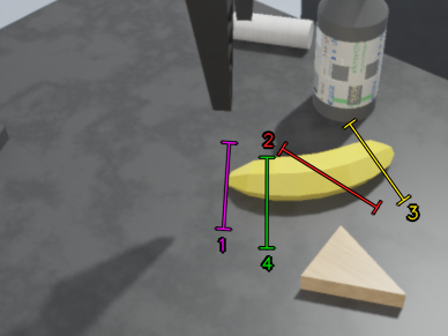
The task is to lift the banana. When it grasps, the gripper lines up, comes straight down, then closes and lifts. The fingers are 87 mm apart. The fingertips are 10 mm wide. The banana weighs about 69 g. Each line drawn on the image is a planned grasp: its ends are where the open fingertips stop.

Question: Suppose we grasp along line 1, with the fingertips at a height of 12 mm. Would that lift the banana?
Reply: No.
